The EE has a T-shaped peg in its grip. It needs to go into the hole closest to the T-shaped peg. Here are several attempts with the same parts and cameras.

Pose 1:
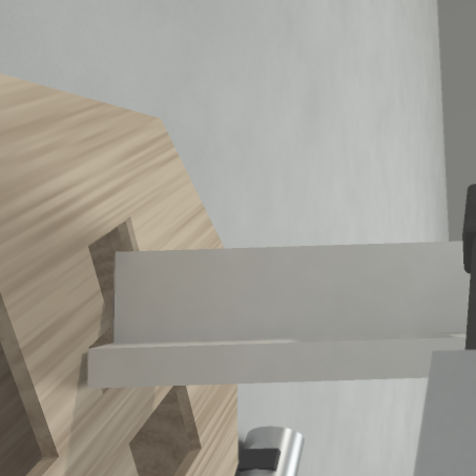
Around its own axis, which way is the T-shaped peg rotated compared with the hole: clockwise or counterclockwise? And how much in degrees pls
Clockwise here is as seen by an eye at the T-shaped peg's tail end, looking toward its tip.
Clockwise, 25°
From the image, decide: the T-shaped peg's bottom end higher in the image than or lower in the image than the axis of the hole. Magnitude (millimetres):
Lower, 3.6 mm
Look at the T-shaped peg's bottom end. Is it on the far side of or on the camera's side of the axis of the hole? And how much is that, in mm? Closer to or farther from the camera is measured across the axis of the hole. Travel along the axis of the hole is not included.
Camera's side, 0.1 mm
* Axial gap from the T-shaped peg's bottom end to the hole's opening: 0.2 mm

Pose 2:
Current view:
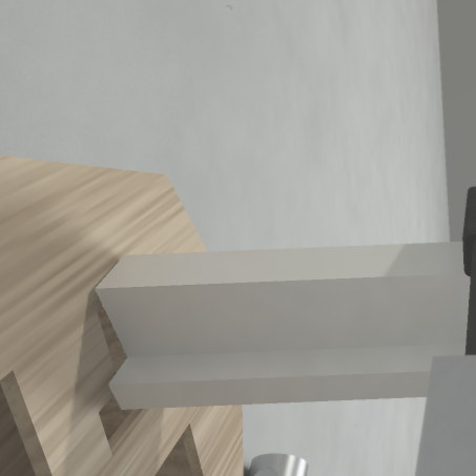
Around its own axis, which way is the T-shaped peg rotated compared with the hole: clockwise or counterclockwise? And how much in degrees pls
Counterclockwise, 10°
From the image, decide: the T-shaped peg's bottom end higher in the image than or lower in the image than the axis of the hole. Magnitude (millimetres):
Higher, 6.0 mm
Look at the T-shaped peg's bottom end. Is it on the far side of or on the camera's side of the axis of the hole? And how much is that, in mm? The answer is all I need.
Camera's side, 3.8 mm
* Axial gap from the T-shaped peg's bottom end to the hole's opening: 0.3 mm

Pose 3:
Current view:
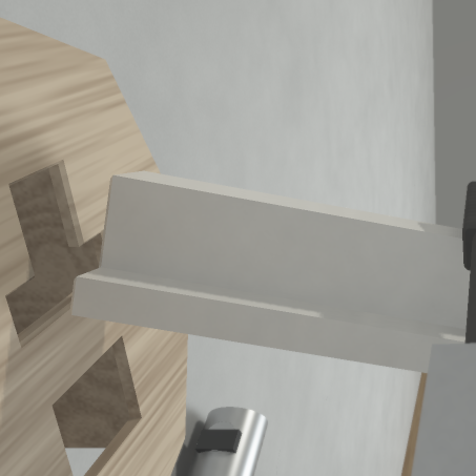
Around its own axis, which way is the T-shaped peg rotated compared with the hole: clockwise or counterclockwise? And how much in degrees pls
Clockwise, 14°
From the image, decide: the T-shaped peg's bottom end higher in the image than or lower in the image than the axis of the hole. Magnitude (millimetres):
Higher, 1.4 mm
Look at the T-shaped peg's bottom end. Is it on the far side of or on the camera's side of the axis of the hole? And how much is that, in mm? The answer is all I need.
Far side, 2.7 mm
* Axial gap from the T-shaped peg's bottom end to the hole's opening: 8.4 mm

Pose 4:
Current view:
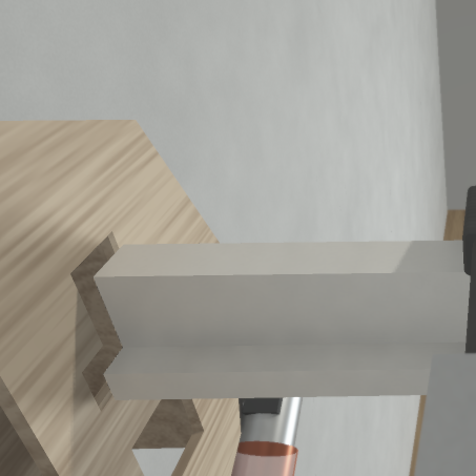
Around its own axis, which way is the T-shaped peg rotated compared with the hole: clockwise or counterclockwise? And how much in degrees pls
0°
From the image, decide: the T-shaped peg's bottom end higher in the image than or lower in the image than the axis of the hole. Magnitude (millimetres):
Lower, 0.3 mm
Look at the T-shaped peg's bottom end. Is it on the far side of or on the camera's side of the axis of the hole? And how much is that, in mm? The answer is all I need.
Camera's side, 0.4 mm
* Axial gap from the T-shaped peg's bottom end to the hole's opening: 1.7 mm
